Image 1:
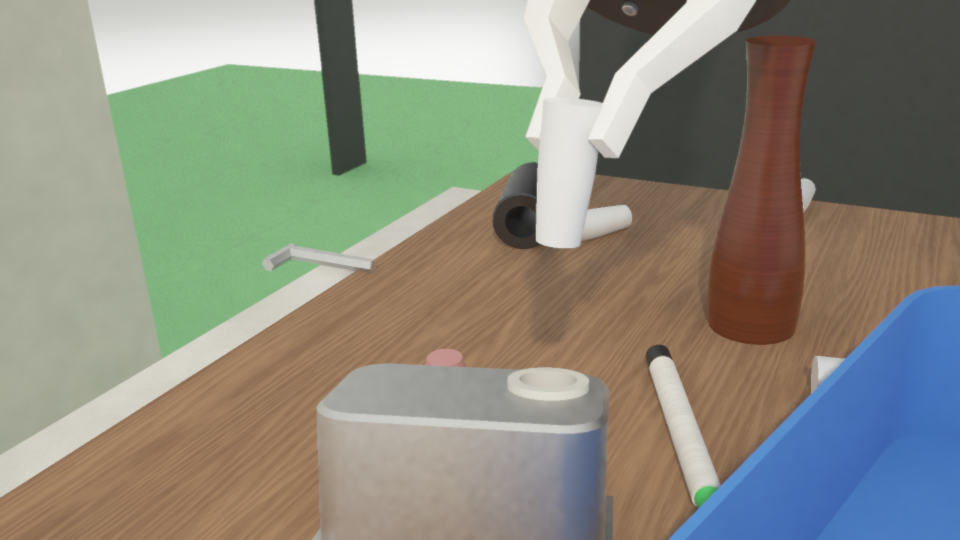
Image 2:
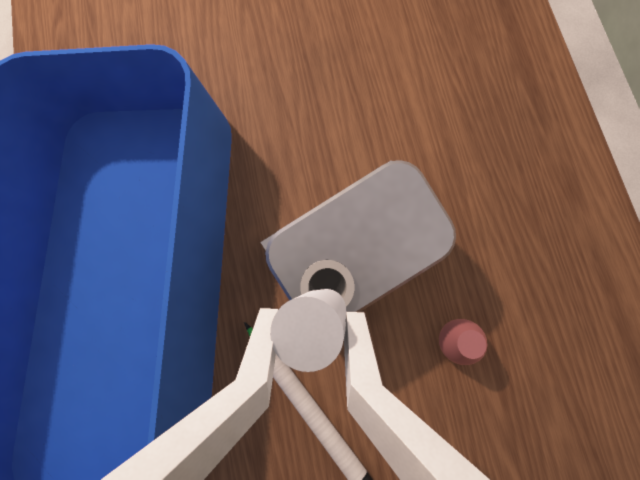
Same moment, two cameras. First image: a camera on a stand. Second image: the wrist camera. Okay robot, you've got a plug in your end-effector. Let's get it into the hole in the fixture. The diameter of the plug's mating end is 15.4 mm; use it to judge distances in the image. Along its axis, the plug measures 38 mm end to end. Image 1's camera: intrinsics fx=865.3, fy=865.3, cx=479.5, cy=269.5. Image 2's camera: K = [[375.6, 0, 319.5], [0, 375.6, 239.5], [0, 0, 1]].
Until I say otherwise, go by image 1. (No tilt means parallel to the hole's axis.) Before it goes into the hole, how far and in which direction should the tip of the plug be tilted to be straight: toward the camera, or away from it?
7° toward the camera

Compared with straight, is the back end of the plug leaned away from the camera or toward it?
Toward the camera

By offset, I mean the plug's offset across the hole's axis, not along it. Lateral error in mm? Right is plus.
2.0 mm

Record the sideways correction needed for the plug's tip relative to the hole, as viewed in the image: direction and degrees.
Right, 5°
